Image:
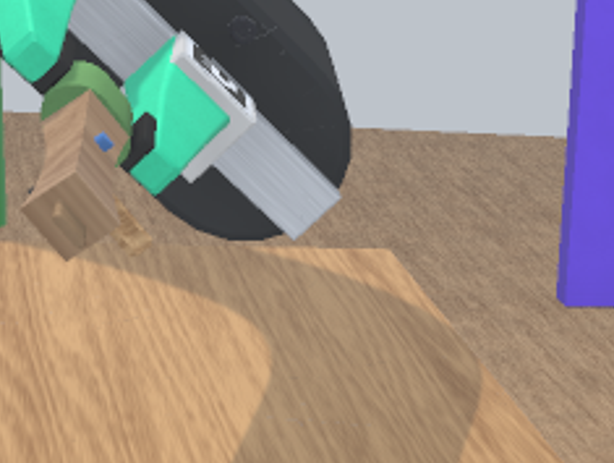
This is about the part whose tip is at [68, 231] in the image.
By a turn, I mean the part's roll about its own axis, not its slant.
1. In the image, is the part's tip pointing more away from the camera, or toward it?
toward
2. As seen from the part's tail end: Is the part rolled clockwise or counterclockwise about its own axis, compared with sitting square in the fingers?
counterclockwise
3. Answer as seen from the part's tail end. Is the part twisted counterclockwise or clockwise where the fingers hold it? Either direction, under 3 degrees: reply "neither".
counterclockwise
